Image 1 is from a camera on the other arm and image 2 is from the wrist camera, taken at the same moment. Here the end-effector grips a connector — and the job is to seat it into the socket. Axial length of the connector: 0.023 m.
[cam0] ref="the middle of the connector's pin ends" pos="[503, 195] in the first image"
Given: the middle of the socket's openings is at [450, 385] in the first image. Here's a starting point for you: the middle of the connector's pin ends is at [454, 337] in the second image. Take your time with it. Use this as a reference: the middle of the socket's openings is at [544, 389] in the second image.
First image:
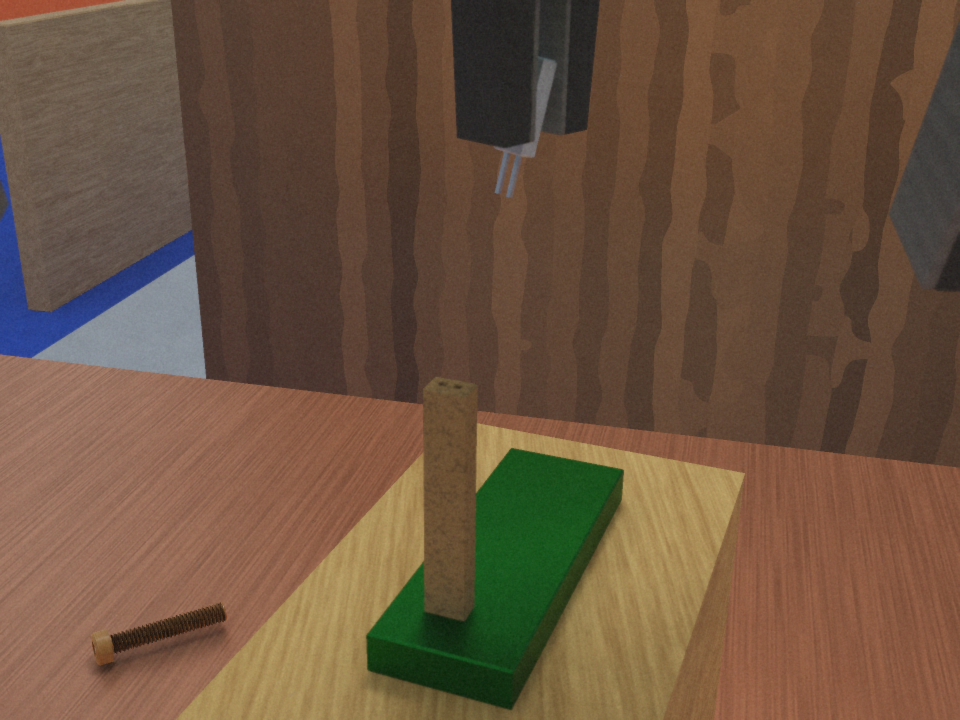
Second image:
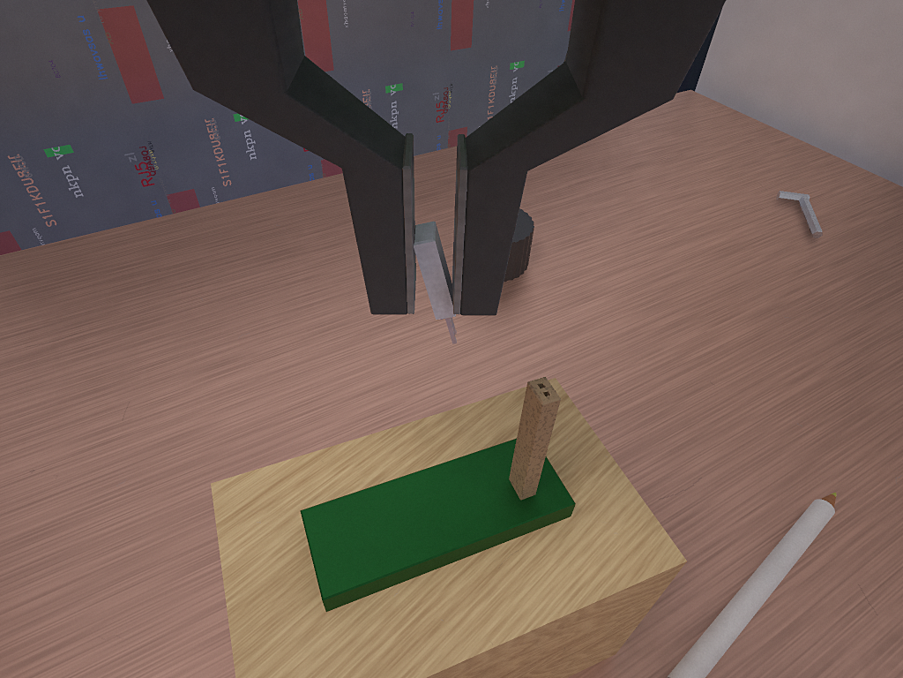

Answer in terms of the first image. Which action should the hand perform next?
Swing the connector's rear end 12 degrees to the left and 8 degrees toward the viewer, pivoting on its lower end. Twist it 22 degrees anticlockwise, as seen from its rear end. Move the connector 8.1 mm to the left and 21.8 mm toward the viewer. Then slide it straight in.
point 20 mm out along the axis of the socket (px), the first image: [450, 262]
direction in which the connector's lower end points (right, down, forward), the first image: [-0.23, 0.94, 0.26]
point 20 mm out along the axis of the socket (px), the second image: [558, 325]
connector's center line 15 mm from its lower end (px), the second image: [435, 271]
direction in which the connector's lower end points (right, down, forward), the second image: [0.22, 0.72, 0.65]
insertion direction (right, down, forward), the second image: [-0.02, 0.70, 0.71]
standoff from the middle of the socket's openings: 24.7 mm
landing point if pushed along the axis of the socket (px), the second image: [450, 419]
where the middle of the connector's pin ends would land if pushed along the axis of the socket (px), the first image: [500, 333]

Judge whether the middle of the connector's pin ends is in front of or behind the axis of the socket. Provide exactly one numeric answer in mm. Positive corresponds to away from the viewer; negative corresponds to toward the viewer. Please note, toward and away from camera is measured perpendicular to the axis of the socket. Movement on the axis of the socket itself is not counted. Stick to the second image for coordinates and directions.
-12.6

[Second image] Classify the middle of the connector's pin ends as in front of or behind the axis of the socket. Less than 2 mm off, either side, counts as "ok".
in front
